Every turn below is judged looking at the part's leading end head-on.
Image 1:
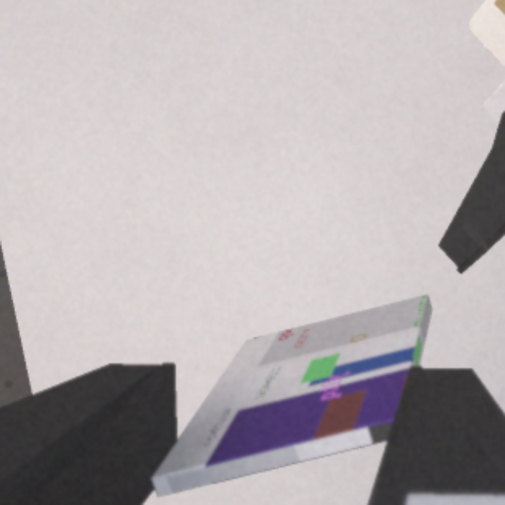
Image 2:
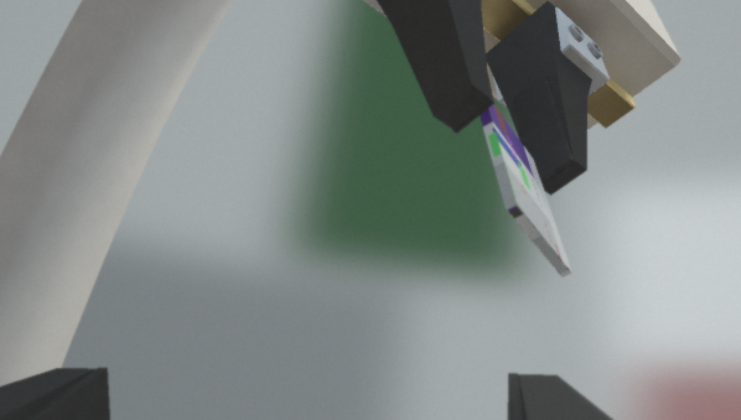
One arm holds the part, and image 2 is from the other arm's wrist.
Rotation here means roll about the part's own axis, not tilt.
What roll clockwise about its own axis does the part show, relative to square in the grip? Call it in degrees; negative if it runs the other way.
15.4
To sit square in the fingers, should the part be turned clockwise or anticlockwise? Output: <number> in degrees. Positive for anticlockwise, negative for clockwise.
15.4
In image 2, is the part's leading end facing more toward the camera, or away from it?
toward
